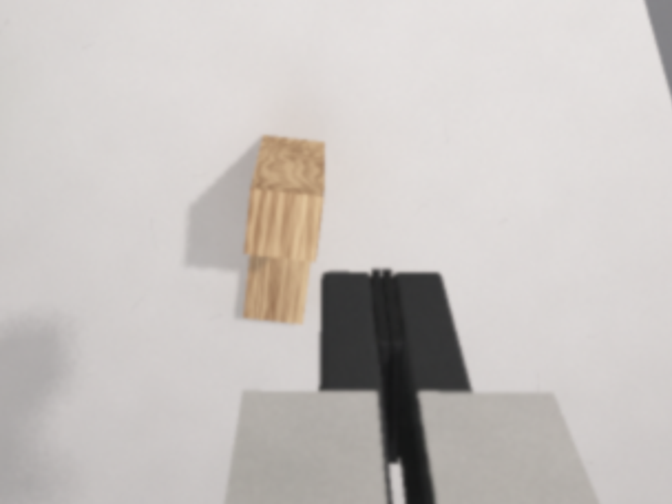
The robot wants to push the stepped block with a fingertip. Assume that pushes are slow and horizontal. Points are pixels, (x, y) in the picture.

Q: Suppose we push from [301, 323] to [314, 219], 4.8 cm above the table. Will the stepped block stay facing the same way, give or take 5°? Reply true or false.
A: false
